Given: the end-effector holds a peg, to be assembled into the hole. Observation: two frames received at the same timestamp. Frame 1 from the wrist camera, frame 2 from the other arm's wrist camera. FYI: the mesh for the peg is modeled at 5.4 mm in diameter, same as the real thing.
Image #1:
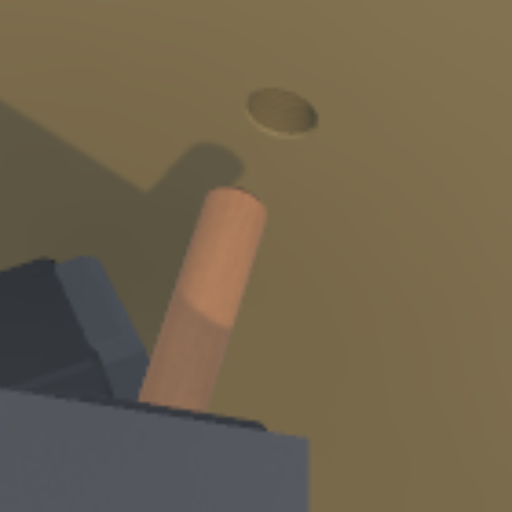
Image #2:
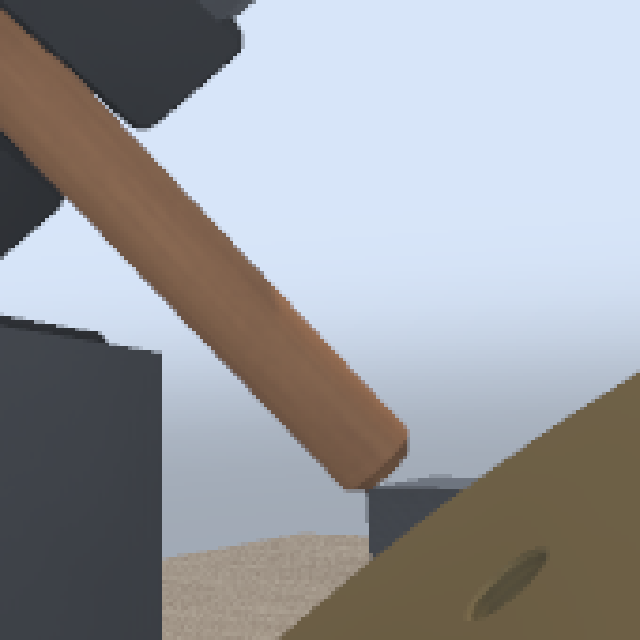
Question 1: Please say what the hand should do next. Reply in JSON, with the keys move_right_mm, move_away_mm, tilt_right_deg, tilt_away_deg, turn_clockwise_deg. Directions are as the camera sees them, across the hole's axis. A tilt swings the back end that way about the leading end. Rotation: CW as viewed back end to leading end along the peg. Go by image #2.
{"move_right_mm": 1.0, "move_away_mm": -1.3, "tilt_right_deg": 2, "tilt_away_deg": -1, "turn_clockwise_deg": 0}
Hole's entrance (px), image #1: (280, 114)
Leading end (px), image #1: (238, 200)
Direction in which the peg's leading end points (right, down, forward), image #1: [0.20, -0.88, 0.44]
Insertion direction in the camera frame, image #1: [0.15, -0.89, 0.44]
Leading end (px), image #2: (386, 470)
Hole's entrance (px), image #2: (506, 584)
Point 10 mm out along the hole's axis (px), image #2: (402, 465)
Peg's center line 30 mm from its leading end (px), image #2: (43, 107)
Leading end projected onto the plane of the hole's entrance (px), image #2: (490, 589)
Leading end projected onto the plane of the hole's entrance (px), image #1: (263, 107)
